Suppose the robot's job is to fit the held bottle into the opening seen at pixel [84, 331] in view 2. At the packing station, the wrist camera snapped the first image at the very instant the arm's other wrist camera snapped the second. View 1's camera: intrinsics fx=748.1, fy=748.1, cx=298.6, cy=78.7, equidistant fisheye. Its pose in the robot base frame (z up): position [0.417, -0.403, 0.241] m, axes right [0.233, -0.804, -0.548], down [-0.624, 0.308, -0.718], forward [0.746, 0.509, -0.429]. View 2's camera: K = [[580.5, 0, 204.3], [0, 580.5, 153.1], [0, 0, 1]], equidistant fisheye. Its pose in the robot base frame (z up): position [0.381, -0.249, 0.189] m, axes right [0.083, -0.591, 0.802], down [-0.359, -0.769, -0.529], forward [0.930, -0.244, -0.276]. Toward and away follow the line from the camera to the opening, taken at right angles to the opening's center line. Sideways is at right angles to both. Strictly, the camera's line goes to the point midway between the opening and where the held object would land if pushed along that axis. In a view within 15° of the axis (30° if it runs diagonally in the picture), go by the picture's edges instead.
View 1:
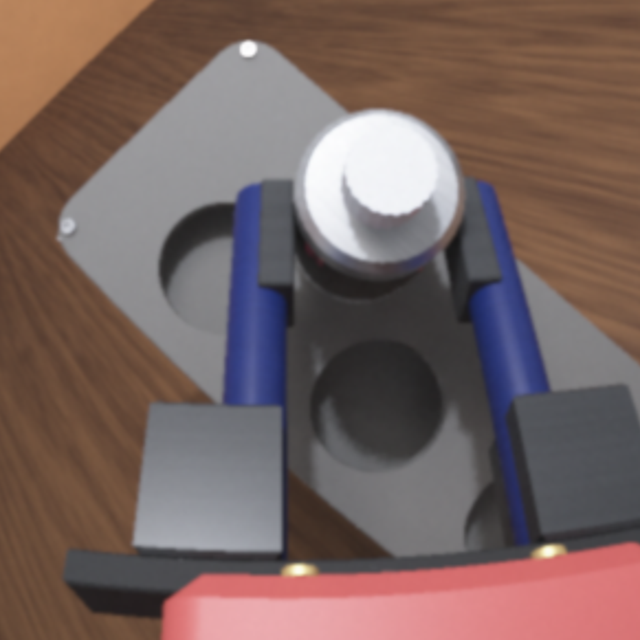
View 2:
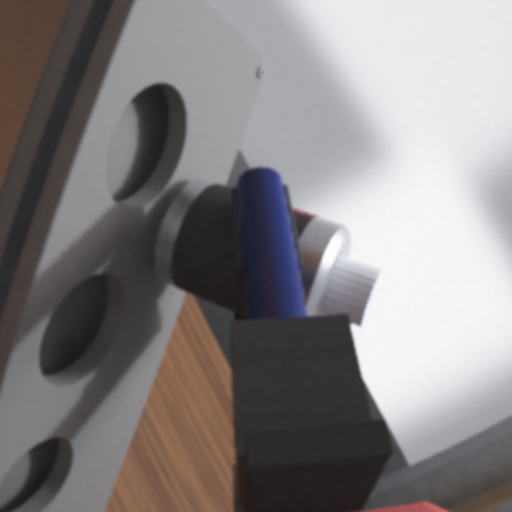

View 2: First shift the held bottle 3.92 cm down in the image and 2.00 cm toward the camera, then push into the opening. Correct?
Not yet. Swing the held bottle's rear end 2° down in the image and 2° toward the camera, pivoting on its leading end. Then make that move, and push it straight in.
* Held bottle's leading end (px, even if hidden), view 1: (357, 239)
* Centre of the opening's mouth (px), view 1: (378, 406)
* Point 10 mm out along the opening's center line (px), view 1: (384, 409)
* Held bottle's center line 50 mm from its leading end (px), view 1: (383, 186)
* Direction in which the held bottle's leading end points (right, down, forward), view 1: [-0.03, 0.41, 0.91]
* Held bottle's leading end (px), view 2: (180, 229)
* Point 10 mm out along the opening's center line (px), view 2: (112, 347)
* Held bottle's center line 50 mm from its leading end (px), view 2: (333, 285)
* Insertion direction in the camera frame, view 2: [-0.84, -0.28, 0.47]
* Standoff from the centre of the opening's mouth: 0.21 cm
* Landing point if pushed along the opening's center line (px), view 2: (174, 227)
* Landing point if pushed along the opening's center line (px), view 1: (356, 240)

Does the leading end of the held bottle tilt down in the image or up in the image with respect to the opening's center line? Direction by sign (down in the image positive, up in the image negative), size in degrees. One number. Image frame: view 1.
3

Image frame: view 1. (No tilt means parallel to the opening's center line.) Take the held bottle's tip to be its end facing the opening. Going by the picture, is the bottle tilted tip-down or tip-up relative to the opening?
tip-down
